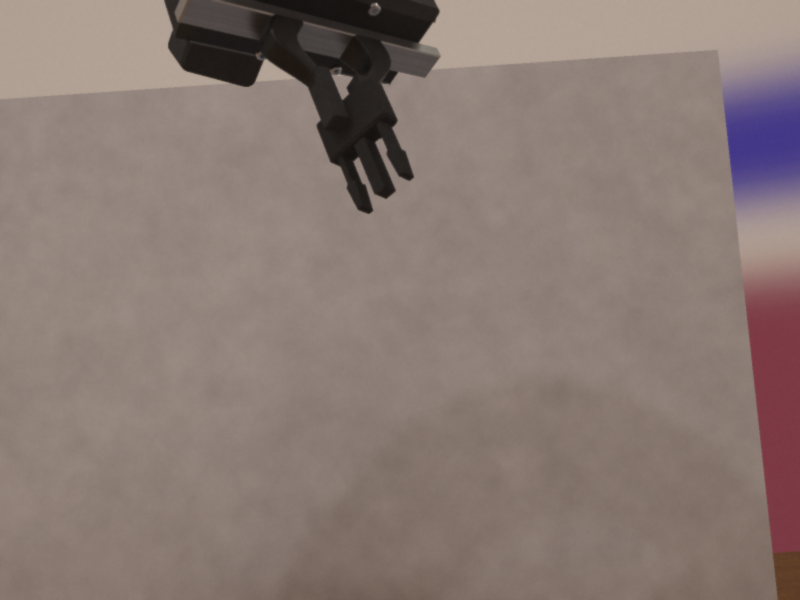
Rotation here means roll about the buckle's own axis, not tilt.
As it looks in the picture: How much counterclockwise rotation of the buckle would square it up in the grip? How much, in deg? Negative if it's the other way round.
16.7
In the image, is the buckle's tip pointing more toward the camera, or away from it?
toward
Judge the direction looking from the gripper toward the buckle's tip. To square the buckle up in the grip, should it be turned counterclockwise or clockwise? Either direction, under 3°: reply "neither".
clockwise
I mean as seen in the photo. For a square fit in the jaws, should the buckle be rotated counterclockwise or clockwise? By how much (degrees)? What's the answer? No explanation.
16.7° counterclockwise
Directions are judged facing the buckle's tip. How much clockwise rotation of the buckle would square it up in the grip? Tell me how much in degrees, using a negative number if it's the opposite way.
-16.7
